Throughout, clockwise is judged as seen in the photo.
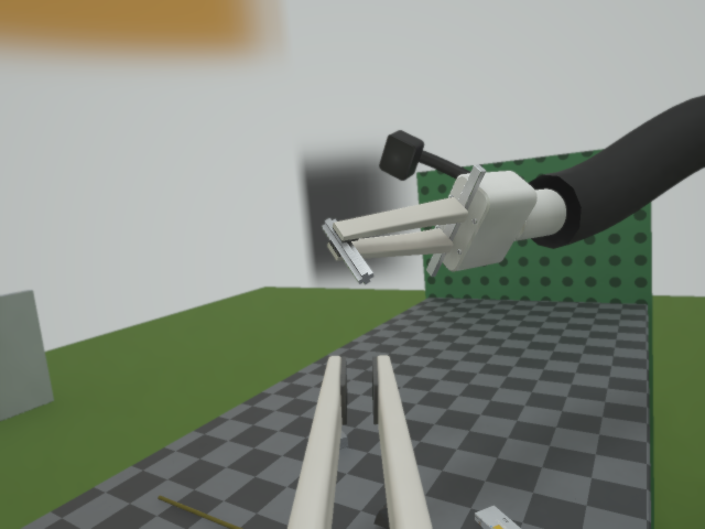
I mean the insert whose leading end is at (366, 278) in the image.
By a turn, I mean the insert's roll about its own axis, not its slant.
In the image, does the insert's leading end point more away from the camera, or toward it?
toward
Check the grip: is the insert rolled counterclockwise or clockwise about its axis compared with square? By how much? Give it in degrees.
28° counterclockwise
